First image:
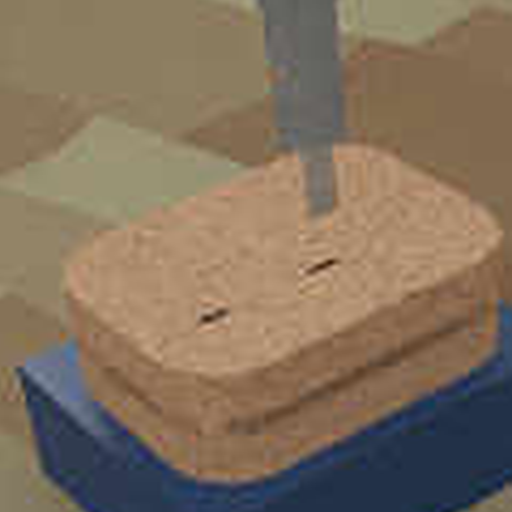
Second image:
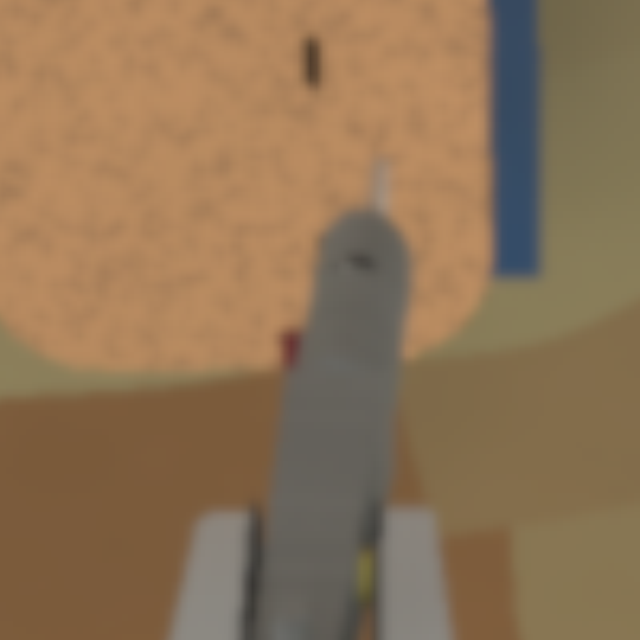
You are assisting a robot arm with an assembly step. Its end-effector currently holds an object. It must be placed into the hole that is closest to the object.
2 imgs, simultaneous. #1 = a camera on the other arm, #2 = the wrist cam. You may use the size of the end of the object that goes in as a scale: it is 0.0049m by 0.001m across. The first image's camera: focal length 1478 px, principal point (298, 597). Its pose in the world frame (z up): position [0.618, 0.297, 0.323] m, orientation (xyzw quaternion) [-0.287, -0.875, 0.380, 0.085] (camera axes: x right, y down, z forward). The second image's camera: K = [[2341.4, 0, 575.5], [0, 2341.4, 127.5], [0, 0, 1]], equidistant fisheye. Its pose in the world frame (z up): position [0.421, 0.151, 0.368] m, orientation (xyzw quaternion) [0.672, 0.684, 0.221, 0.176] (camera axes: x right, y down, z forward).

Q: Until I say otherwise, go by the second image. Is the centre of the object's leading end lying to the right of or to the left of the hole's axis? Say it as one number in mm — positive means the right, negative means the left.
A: 6
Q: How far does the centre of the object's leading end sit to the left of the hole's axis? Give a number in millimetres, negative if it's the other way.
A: -6
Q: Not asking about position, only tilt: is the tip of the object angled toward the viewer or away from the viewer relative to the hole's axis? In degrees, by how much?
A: 0°
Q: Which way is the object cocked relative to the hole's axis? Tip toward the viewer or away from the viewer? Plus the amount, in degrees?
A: 0°
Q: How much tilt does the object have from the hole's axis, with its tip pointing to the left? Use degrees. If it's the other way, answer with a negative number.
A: -5
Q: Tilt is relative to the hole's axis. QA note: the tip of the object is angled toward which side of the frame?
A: Right
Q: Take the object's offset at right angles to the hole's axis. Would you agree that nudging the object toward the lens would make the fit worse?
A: No
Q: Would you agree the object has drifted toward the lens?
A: No
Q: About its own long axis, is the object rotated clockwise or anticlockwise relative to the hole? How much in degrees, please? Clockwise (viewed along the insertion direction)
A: Hard to tell from this view: probably between 18° clockwise and 11° anticlockwise. A closer look or another angle would help.
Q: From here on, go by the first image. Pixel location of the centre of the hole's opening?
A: (323, 265)
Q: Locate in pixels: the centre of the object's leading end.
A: (322, 213)
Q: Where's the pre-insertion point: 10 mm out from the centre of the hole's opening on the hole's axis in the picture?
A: (319, 202)
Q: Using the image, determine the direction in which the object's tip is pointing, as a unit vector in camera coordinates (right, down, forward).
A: [0.12, 0.75, 0.65]
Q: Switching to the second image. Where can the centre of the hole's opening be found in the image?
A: (311, 62)
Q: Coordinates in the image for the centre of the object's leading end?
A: (380, 180)
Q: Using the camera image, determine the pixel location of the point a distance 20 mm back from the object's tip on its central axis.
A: (353, 344)
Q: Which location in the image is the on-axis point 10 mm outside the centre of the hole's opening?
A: (306, 130)
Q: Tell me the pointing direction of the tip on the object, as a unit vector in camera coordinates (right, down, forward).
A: [0.02, -0.54, 0.84]
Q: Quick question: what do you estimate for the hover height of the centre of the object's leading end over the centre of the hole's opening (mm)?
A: 12 mm
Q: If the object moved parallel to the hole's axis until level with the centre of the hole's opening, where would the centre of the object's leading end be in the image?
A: (382, 96)
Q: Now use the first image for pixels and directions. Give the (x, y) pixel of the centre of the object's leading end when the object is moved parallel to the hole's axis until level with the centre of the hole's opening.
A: (327, 289)
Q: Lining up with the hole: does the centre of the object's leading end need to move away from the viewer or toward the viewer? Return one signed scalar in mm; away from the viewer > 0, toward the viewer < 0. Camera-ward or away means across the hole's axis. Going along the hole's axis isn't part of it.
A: 6
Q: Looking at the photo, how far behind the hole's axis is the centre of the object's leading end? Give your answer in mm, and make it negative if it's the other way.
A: -6
